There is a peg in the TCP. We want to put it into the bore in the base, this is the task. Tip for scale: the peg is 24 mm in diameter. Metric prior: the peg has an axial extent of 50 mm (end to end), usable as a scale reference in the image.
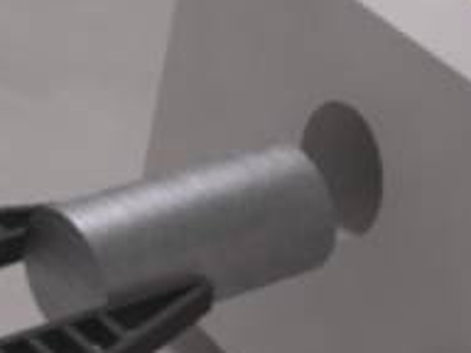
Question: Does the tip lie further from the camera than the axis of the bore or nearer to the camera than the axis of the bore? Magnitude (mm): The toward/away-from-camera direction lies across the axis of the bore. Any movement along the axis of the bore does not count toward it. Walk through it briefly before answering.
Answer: Tip at (289, 205), bore at (340, 169)
Gap along the axis ≈ 13.0 mm
Pushed straight in, it lands at (350, 201)
Its miss has a component of 6.1 px nearer to the camera
Scale that way ≈ 3.26 px/mm
Offset = 6.1 / 3.26 = 1.9 mm
=> nearer, 1.9 mm

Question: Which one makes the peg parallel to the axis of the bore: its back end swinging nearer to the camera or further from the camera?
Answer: further

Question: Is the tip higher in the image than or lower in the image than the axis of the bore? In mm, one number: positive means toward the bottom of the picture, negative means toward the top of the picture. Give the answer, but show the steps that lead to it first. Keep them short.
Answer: Tip at (289, 205), bore at (340, 169)
Gap along the axis ≈ 13.0 mm
Pushed straight in, it lands at (350, 201)
Its miss has a component of 31.7 px toward the bottom of the picture
Scale that way ≈ 5.59 px/mm
Offset = 31.7 / 5.59 = 5.7 mm
=> 5.7

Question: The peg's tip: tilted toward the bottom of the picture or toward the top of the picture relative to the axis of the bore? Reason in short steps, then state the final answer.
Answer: Tip at (289, 205)
30 mm back along its center line: (155, 247)
If it were straight, that would be at (142, 214)
The difference has a component of 33.5 px toward the bottom of the picture
At about 5.86 px/mm, that's 33.5 / 5.86 = 5.7 mm
Its back end leans asin(5.7 / 30) = 11° that way, so its tip points toward the top of the picture
=> up
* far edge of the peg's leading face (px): (248, 208)
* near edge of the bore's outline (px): (382, 166)
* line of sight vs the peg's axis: 53°
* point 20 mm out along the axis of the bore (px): (246, 175)
